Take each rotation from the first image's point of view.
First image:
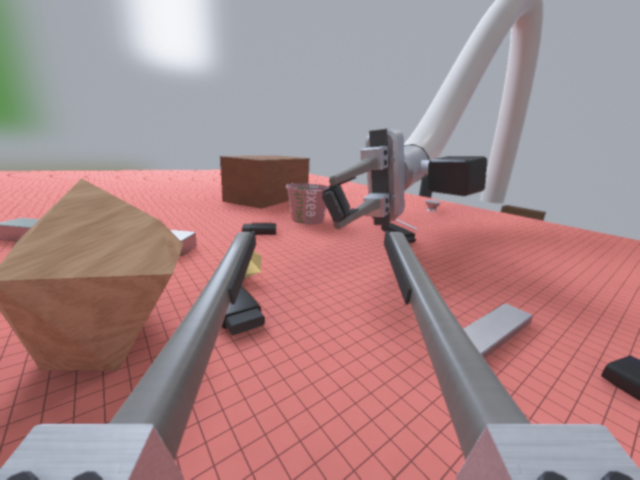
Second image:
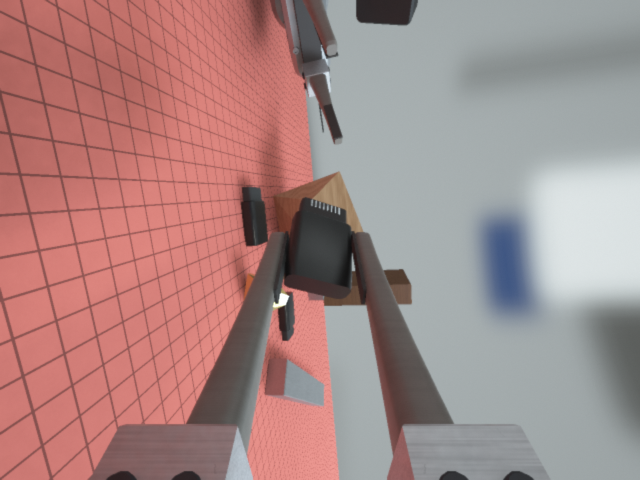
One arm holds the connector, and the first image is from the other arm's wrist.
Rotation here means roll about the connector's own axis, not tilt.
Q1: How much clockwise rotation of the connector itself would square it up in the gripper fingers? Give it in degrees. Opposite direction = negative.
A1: 21
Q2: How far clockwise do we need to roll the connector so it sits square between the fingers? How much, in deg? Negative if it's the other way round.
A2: 21
